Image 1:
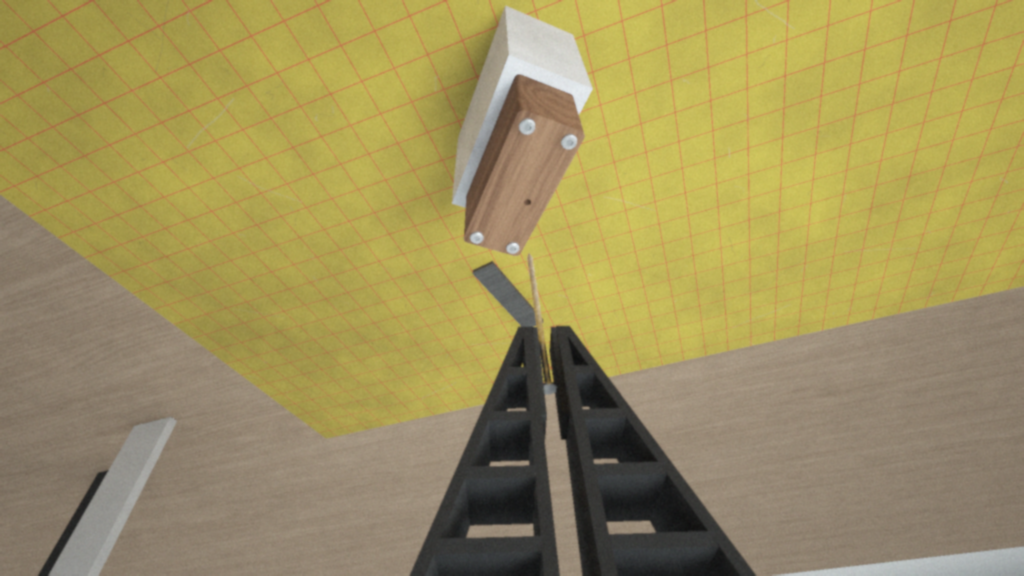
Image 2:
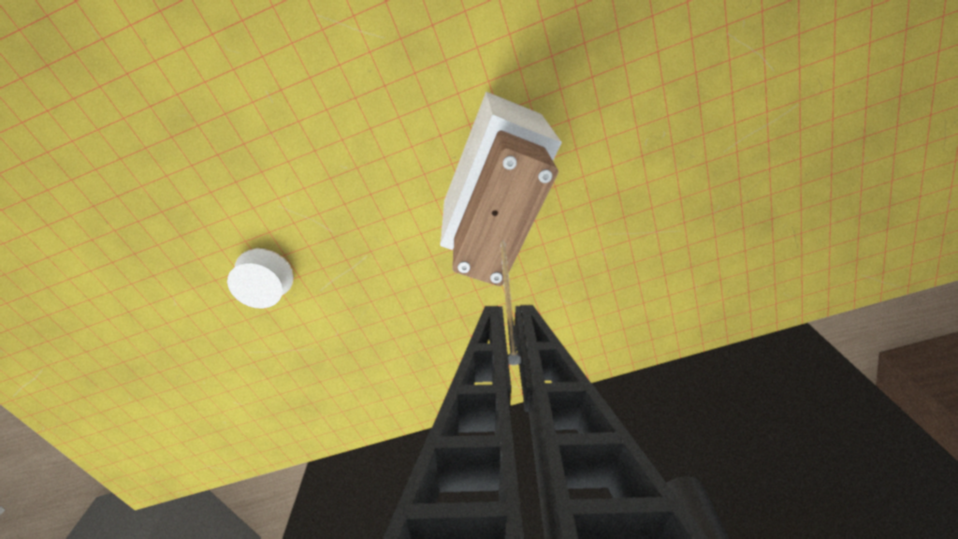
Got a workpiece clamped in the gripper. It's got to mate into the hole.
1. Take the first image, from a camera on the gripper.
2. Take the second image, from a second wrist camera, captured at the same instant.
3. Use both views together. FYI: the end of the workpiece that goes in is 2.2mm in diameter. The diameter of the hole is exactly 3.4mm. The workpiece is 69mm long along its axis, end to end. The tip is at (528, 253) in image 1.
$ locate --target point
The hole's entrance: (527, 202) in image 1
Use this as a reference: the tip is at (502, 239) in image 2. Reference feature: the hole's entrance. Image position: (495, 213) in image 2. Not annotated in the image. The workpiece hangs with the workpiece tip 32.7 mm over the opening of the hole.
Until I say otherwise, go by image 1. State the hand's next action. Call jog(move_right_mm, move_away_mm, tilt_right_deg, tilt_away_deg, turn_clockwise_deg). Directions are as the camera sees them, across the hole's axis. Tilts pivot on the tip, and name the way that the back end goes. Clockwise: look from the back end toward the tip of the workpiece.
jog(1.4, -1.6, -2, 6, 0)
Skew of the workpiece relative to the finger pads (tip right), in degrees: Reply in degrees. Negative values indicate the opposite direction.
-1
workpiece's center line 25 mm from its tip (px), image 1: (534, 292)
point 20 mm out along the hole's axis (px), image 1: (530, 230)
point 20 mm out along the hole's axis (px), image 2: (497, 230)
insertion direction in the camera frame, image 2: [-0.02, -0.49, 0.87]
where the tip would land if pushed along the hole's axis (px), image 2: (497, 209)
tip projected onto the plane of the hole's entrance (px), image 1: (524, 205)
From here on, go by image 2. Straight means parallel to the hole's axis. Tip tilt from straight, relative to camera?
6° toward the camera.
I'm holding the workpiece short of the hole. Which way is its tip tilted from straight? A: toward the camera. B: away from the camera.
A
